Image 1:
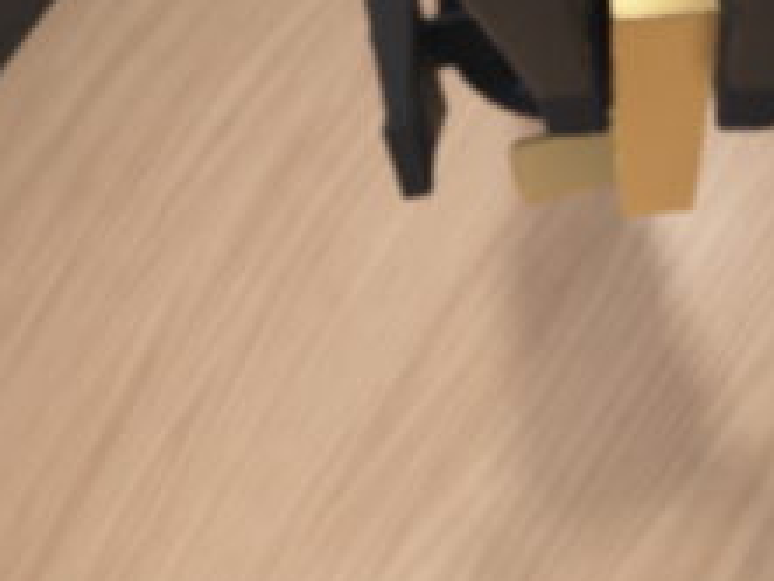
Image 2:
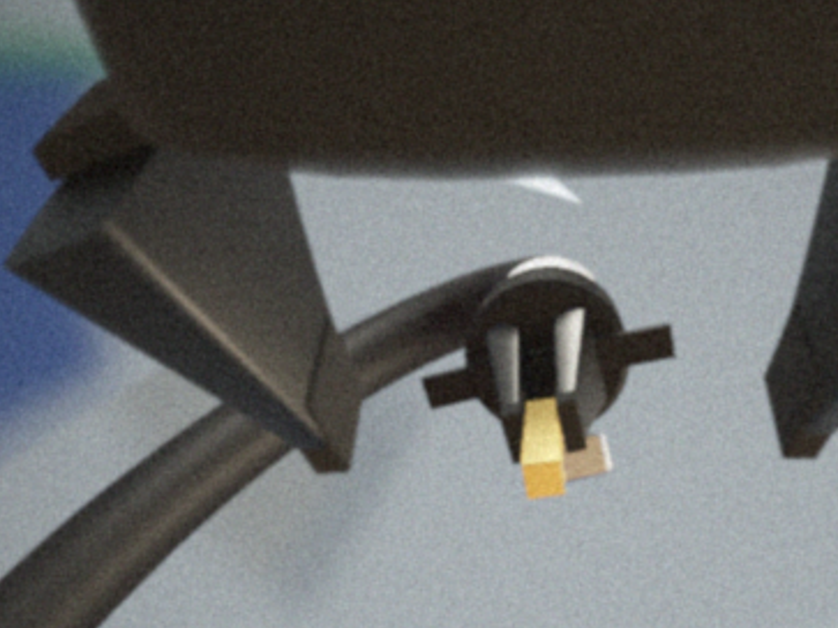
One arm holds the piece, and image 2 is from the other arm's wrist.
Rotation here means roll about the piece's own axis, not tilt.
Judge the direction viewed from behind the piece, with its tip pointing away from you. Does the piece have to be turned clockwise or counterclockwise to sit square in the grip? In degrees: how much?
Clockwise, 5°
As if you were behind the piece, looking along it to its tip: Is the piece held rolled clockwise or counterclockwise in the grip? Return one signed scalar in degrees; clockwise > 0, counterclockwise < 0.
-5
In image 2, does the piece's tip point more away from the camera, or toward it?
Toward
